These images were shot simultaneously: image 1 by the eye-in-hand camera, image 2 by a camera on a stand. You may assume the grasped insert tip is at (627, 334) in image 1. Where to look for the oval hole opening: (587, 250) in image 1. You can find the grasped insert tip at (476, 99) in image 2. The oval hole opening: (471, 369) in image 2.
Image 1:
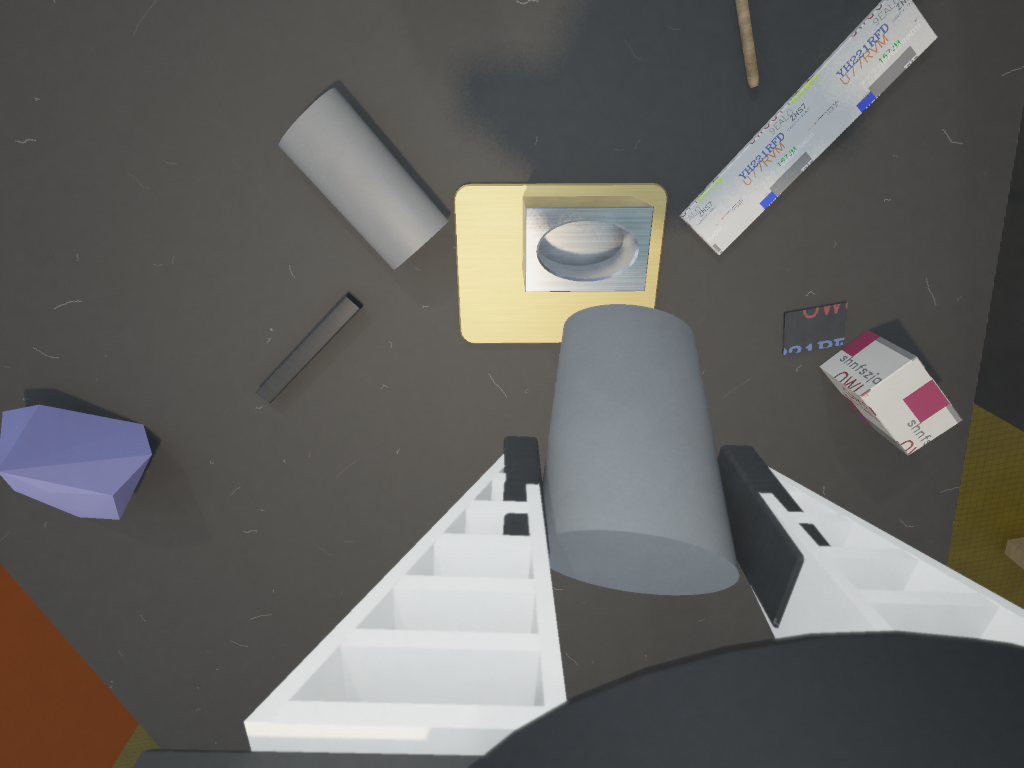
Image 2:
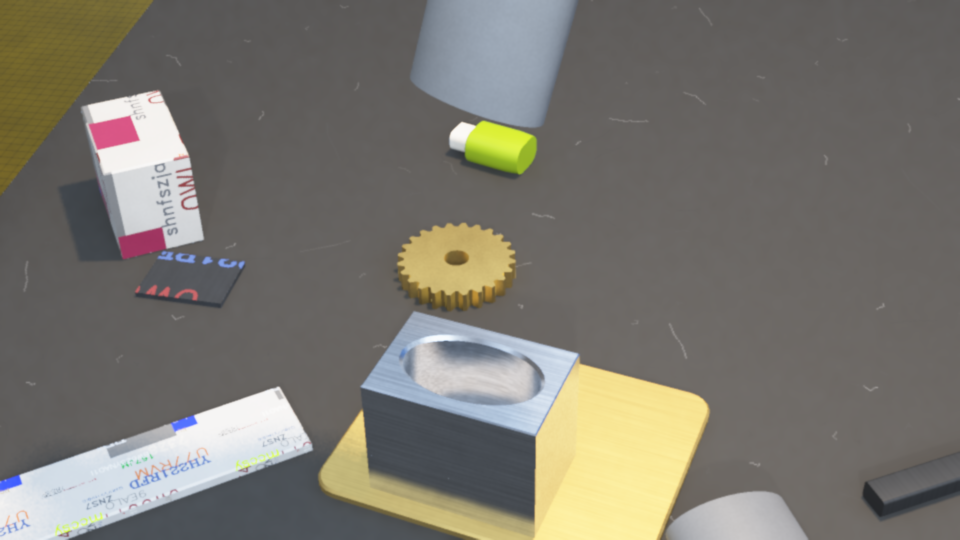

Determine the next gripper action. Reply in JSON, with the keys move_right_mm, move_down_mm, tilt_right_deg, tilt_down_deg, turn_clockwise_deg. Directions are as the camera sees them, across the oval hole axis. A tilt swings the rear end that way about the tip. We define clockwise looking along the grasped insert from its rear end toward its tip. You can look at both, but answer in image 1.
{"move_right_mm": 0.4, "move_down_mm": -6.3, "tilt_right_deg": 9, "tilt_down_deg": -15, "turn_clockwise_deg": -3}
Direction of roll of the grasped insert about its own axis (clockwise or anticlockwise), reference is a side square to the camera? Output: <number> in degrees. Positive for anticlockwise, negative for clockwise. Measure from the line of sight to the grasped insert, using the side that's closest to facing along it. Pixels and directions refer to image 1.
-11
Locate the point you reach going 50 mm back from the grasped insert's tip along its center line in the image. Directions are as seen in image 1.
(631, 473)
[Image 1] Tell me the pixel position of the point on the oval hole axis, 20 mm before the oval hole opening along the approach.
(595, 261)
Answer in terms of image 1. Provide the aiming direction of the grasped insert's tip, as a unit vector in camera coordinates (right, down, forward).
[0.15, -0.65, 0.75]
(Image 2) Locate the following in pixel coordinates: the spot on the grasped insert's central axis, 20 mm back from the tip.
(495, 21)
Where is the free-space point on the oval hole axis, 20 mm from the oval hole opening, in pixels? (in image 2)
(469, 314)
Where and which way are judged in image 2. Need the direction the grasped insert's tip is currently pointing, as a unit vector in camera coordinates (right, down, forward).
[-0.24, 0.86, 0.45]
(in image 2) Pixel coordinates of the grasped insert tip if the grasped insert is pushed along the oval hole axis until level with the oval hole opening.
(481, 355)
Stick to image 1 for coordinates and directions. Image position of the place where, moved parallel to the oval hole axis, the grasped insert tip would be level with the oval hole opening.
(585, 266)
